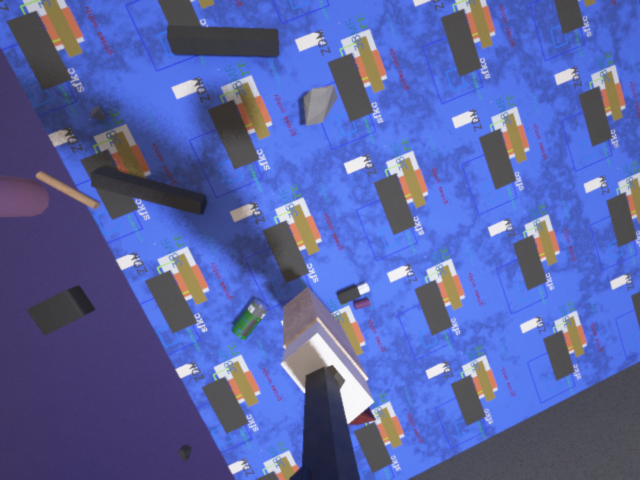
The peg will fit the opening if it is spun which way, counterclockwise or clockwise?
clockwise

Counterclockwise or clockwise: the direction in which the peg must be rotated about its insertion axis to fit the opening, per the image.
clockwise

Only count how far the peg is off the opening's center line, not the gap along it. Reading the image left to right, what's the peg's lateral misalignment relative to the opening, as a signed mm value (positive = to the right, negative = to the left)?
-6.5 mm

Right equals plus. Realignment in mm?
6.5 mm

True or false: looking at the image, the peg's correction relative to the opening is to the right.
True
